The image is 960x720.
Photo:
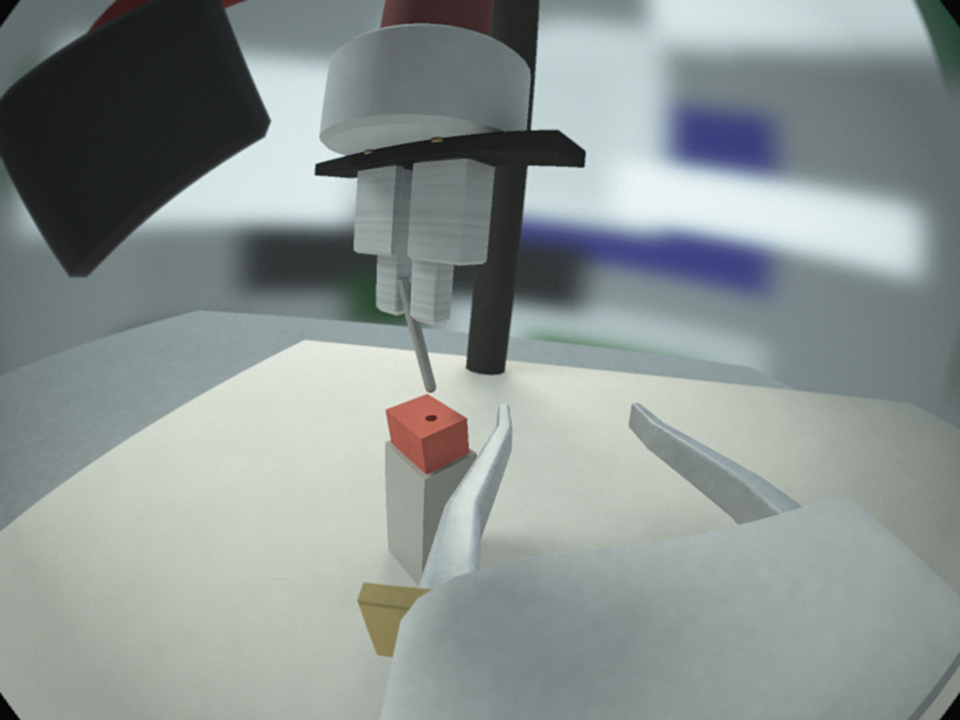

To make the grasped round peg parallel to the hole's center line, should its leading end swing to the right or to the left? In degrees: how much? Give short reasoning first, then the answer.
Leading end at (432, 392)
30 mm back along its center line: (413, 323)
If it were straight, that would be at (425, 321)
The difference has a component of 11.8 px to the left
At about 2.63 px/mm, that's 11.8 / 2.63 = 4.5 mm
Its back end leans asin(4.5 / 30) = 9° that way, so its leading end points to the right
=> 9 degrees left
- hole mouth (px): (431, 418)
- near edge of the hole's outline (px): (431, 421)
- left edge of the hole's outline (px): (424, 418)
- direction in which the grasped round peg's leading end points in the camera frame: [0.18, 0.90, 0.40]
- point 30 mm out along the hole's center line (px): (424, 351)
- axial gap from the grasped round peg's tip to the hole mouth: 11.4 mm
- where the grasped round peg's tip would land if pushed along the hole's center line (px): (434, 415)
